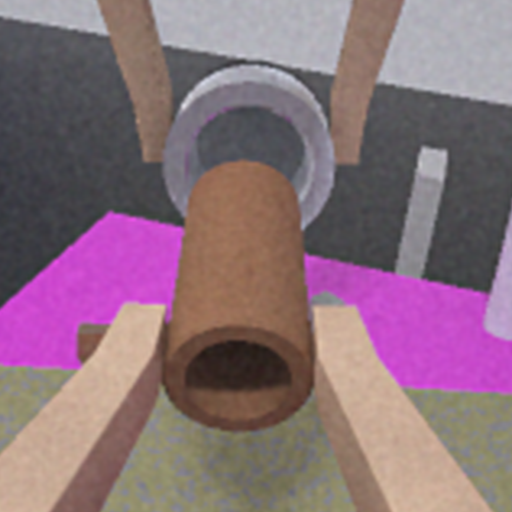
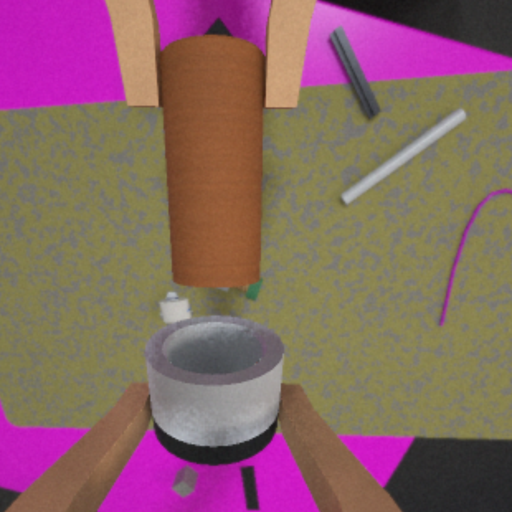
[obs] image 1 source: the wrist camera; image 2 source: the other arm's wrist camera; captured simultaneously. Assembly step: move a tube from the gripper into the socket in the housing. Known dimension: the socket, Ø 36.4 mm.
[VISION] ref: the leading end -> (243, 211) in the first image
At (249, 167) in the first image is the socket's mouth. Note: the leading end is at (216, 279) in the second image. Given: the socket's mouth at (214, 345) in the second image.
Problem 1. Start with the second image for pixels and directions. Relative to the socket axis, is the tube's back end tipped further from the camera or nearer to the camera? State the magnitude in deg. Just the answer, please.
10° further
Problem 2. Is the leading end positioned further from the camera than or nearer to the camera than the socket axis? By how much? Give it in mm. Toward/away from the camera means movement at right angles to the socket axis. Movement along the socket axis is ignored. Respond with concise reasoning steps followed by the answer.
The second image: leading end at (216, 279), socket at (214, 345)
The first image: leading end at (243, 211), socket at (249, 167)
Let g be the gap along the axis, d the offset away from the second image's camera, and s the offset to the right in the second image
s ≈ 0.9 mm
In the second image it looks 23.6 mm out along the axis: 0.87 g + 0.5 d = 23.6
In the first image it looks 12.1 mm out along the axis: 0.31 g + 0.94 d + 0.12 s = 12.1
Solving: g = 24.4 mm, d = 4.7 mm
=> 4.7 mm further
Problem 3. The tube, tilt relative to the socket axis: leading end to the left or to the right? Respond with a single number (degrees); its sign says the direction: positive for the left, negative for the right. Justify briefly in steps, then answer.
Leading end at (216, 279)
50 mm back along its center line: (213, 119)
If it were straight, that would be at (214, 115)
The difference has a component of 1.3 px to the left
At about 3.31 px/mm, that's 1.3 / 3.31 = 0.4 mm
Its back end leans asin(0.4 / 50) = 0° that way
=> 0
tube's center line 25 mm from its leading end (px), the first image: (242, 263)
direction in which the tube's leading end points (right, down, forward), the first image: [-0.01, -0.54, 0.84]
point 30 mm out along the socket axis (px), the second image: (213, 268)
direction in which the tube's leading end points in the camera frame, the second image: [0.01, 0.94, 0.34]
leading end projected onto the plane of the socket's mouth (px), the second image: (217, 339)
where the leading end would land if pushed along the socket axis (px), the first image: (246, 182)
